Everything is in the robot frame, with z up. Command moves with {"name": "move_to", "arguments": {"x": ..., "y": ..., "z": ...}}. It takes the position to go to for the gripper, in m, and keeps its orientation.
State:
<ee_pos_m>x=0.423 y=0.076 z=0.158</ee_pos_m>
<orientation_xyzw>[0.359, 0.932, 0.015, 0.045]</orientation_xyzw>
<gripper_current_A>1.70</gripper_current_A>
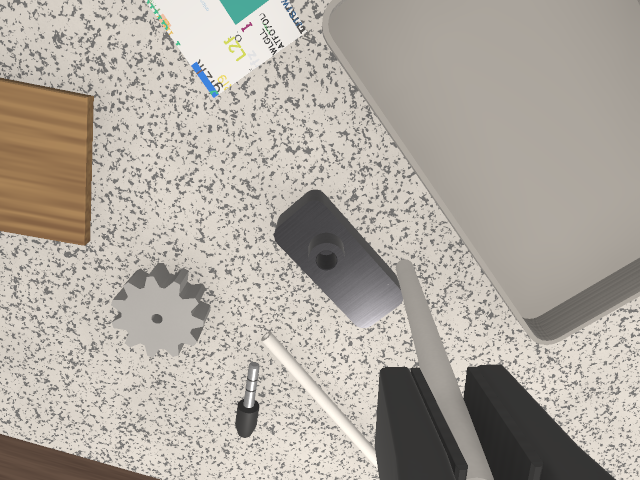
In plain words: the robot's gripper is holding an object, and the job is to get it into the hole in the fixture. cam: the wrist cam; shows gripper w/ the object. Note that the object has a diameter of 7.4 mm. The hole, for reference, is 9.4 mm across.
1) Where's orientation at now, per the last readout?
[0.359, 0.932, 0.015, 0.045]
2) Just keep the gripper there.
{"name": "move_to", "arguments": {"x": 0.423, "y": 0.076, "z": 0.158}}
